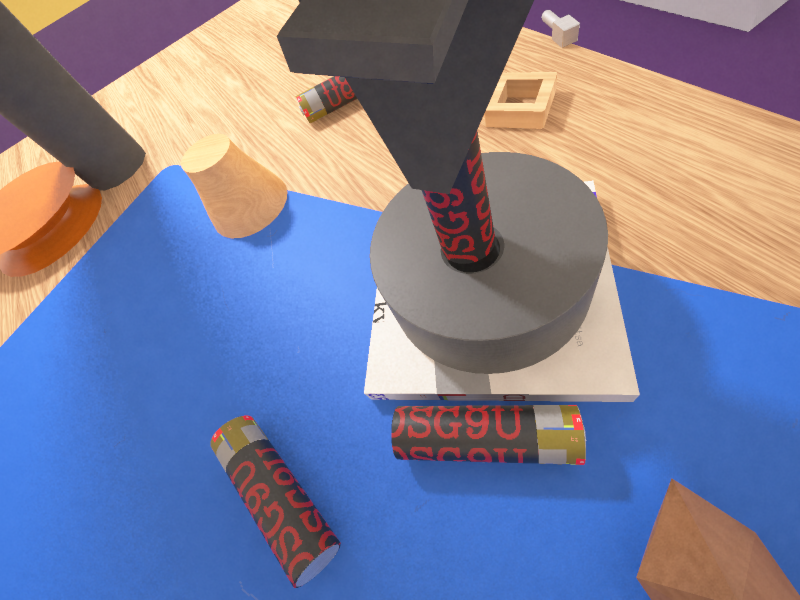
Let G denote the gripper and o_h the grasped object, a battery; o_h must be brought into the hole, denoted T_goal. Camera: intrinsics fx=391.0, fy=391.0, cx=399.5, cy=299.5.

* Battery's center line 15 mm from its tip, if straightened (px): (463, 217)
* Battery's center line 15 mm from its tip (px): (461, 215)
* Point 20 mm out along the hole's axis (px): (465, 213)
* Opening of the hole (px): (471, 247)
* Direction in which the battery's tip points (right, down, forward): [0.30, 0.54, 0.78]
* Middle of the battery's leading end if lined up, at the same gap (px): (471, 243)
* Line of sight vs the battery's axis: 42°
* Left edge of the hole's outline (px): (444, 252)
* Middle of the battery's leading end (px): (468, 243)
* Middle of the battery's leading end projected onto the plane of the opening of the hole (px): (468, 246)
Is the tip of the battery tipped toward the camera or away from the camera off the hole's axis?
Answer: Toward
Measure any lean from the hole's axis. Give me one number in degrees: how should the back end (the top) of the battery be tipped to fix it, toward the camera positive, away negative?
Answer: +5°
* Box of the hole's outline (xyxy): [444, 225, 499, 270]
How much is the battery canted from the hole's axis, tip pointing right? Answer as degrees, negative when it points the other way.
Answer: 2
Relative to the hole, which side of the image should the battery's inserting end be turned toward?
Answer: Left
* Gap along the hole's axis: 2.5 mm
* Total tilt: 5°
